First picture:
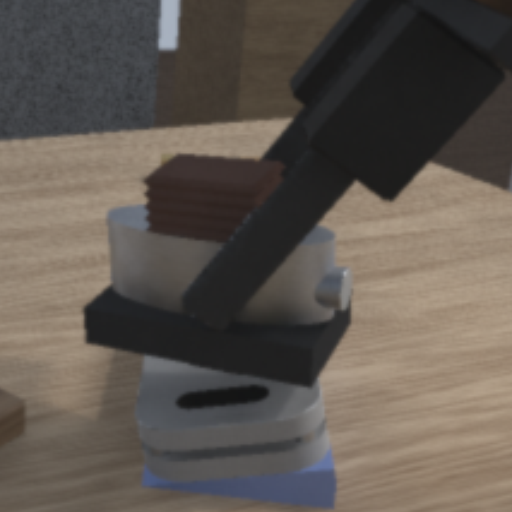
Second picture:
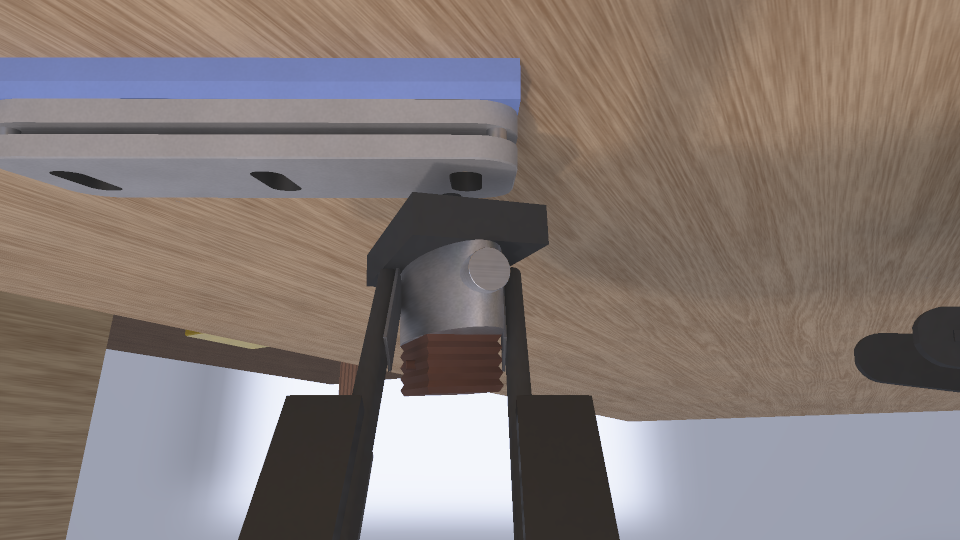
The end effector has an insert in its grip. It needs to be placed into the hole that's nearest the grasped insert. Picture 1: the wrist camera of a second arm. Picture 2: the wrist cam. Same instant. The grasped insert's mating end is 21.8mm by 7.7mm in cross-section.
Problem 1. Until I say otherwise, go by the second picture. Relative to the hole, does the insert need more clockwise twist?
No.

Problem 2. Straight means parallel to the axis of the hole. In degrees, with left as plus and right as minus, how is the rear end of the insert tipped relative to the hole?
-2°

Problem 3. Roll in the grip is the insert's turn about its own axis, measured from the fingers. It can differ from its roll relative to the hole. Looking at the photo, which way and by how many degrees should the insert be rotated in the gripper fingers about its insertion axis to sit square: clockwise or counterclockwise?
counterclockwise, 21°

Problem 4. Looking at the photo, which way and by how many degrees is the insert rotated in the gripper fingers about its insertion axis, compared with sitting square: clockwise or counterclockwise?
clockwise, 21°

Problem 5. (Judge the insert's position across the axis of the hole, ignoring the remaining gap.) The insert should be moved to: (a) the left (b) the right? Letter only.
b

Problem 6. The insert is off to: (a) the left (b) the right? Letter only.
a

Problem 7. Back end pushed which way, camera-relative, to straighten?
Away from the camera.
